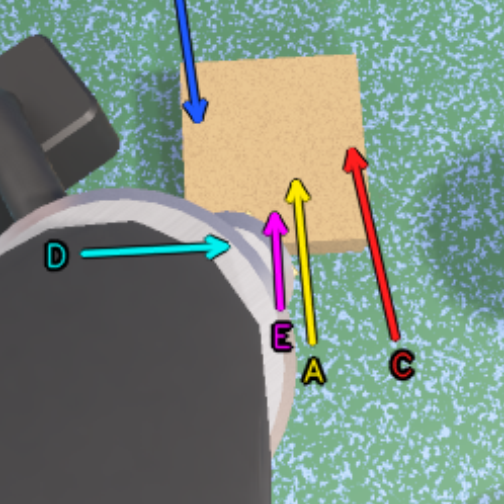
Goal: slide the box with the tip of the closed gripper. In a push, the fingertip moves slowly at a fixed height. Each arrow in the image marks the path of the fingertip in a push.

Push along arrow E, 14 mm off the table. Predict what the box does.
It slides along with almost no turn.
